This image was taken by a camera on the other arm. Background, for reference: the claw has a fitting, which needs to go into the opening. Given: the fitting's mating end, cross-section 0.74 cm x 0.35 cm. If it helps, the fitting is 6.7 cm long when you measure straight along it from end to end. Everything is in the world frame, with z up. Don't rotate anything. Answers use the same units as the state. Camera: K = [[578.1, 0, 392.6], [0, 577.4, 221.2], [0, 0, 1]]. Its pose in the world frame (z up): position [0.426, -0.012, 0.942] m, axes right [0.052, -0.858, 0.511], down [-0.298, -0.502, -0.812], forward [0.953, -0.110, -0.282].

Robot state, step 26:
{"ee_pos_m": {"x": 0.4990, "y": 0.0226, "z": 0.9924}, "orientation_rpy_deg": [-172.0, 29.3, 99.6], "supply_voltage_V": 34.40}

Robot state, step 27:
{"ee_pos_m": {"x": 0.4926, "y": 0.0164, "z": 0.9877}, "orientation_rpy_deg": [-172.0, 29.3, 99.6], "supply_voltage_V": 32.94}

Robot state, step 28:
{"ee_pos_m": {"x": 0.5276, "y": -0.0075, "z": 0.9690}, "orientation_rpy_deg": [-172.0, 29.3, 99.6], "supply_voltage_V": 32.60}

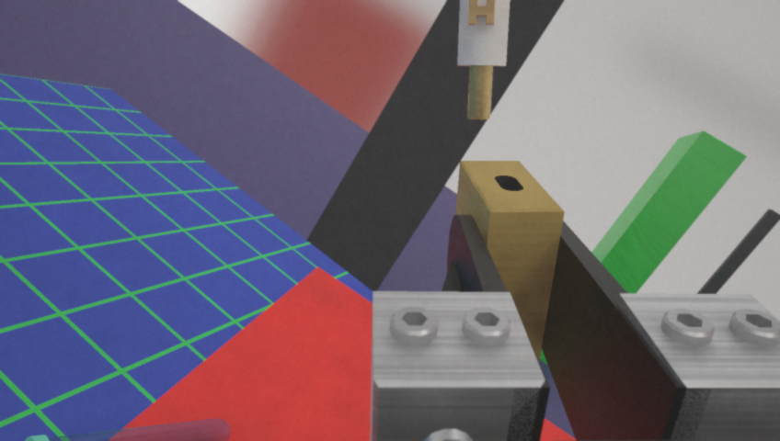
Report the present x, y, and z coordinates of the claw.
{"x": 0.5276, "y": -0.0075, "z": 0.9690}
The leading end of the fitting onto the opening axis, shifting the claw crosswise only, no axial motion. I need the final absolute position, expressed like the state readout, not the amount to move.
{"x": 0.5272, "y": -0.0130, "z": 0.9719}
